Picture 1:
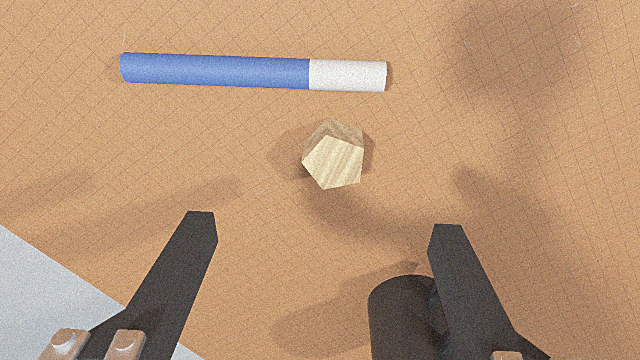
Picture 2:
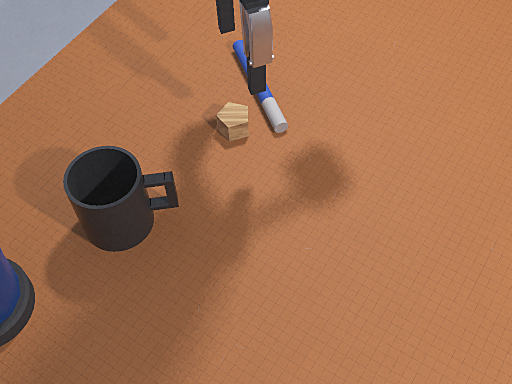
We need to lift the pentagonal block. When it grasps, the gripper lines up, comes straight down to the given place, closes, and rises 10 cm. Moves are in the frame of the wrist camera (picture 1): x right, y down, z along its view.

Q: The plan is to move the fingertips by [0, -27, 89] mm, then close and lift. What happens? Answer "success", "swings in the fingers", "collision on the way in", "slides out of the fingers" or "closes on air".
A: success
